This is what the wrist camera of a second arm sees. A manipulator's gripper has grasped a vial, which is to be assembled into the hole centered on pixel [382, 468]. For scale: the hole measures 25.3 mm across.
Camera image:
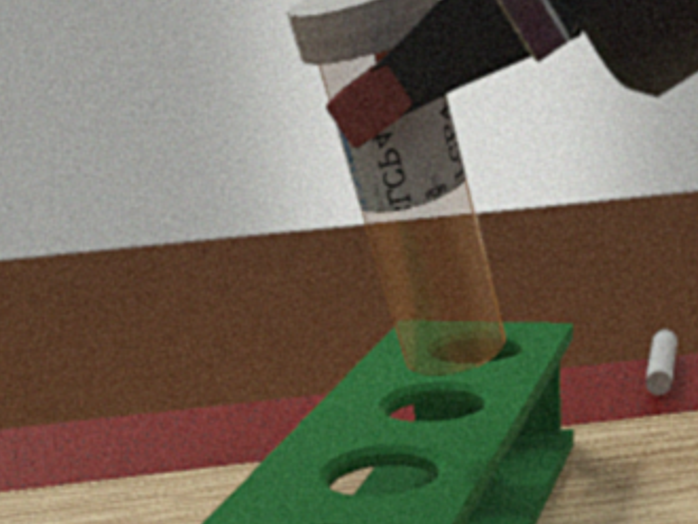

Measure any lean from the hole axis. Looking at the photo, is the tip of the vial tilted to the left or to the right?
To the right.
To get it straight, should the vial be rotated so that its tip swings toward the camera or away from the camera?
Toward the camera
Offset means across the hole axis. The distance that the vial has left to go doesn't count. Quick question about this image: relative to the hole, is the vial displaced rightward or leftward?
It's displaced rightward.
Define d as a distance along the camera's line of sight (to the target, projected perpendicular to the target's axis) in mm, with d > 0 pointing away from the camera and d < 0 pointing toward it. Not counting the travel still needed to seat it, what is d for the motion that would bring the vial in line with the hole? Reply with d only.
-4.0
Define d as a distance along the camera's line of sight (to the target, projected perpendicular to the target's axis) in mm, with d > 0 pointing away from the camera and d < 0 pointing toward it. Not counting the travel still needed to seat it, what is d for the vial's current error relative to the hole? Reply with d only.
4.0
